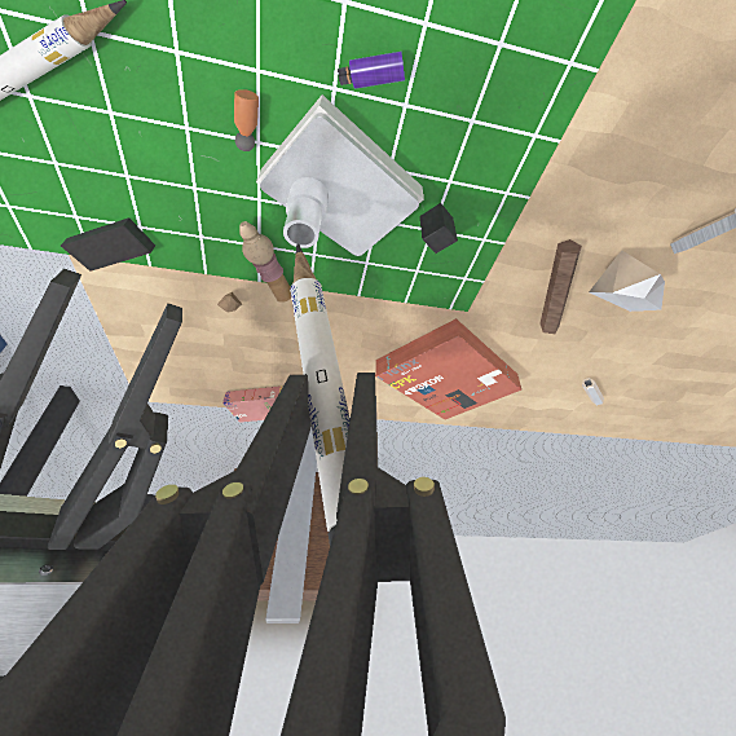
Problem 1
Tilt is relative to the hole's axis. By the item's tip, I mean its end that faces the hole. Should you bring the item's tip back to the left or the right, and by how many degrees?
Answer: The right, 15°

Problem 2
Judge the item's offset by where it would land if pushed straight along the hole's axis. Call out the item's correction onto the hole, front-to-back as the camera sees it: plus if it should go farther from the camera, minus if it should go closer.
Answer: +3.3 mm
